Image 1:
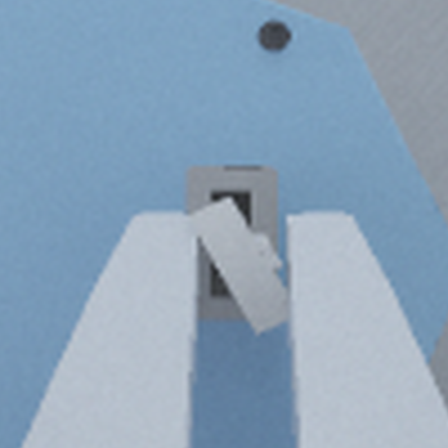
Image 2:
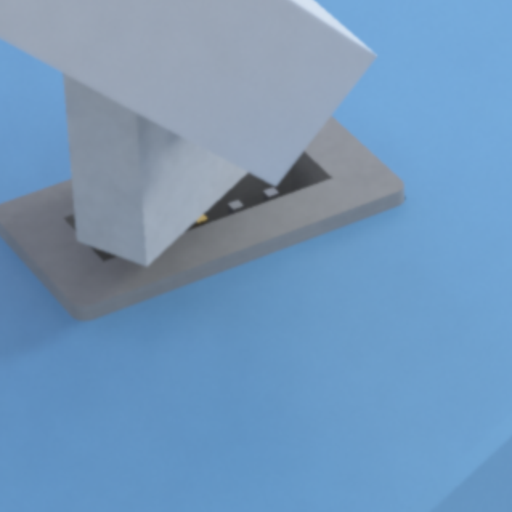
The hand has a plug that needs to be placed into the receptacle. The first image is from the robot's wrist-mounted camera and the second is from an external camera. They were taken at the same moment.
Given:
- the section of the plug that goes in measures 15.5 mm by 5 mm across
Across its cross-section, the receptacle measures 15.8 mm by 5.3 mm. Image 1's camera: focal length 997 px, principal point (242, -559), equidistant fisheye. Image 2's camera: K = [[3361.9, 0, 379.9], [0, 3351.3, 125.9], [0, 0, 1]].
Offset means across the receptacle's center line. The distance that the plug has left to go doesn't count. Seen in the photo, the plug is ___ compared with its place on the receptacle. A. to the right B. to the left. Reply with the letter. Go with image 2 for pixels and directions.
B

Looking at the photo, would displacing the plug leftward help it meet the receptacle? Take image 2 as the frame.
No

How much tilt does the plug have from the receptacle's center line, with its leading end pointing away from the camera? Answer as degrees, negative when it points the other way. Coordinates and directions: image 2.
1

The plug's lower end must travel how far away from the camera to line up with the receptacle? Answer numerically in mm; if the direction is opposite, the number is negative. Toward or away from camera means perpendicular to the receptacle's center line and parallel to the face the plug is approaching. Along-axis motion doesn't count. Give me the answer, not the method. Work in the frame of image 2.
1.8

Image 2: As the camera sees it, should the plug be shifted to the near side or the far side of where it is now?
the far side

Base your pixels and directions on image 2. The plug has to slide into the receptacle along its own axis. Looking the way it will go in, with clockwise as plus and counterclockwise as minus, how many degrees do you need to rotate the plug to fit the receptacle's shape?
+28°

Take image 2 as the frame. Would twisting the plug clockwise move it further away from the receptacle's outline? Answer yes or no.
No

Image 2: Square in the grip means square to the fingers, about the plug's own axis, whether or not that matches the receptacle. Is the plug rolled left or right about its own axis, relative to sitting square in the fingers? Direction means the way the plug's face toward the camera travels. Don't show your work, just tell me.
Right
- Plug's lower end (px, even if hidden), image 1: (240, 255)
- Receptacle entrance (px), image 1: (231, 244)
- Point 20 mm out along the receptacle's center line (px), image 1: (229, 254)
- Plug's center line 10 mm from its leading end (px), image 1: (242, 261)
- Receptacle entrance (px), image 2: (198, 197)
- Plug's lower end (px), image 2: (185, 190)
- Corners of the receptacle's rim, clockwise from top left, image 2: (63, 217), (289, 137), (332, 178), (103, 261)
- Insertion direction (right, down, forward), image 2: [0.02, 0.83, 0.56]
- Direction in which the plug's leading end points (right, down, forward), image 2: [0.01, 0.82, 0.58]
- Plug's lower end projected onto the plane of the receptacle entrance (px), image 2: (187, 215)
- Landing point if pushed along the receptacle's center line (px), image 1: (240, 254)
